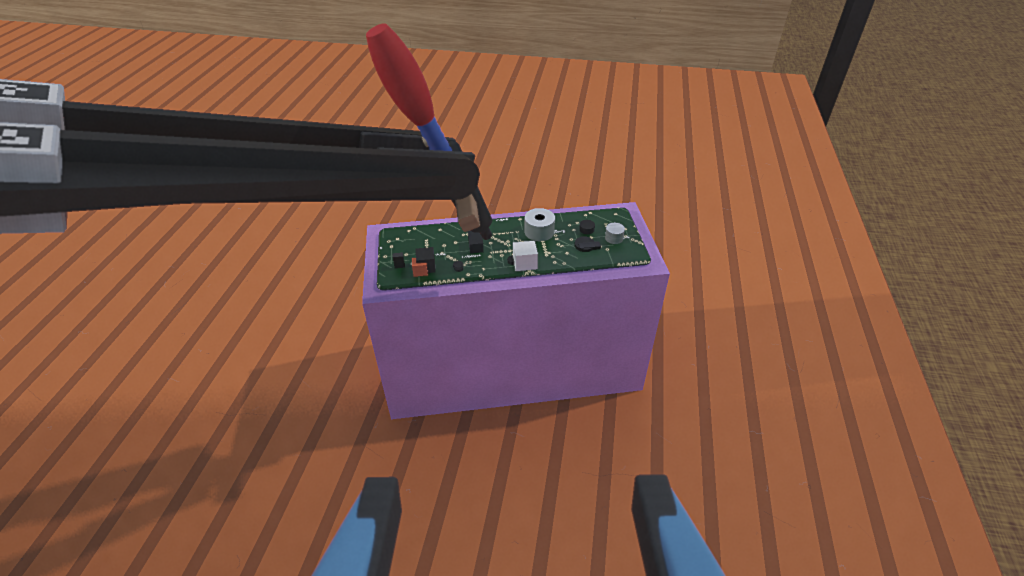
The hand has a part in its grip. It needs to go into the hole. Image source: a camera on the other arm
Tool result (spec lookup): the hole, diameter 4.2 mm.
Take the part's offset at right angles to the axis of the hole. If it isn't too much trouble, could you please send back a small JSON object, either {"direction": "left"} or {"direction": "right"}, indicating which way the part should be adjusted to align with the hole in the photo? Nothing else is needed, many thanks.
{"direction": "right"}
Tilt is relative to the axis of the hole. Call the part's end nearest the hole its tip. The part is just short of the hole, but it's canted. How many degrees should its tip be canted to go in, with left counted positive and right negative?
+20°
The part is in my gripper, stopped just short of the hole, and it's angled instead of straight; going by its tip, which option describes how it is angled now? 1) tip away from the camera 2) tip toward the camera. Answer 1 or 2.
1
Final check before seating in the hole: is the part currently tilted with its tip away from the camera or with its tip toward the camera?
It is tilted with its tip 5° away from the camera.
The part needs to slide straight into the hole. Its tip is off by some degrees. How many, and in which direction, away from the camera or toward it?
5 degrees, away from the camera.
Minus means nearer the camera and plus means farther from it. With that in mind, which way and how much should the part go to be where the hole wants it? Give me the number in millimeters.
+27 mm
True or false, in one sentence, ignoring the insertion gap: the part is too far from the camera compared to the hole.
False, it is not too far from the camera.
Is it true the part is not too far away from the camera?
Yes
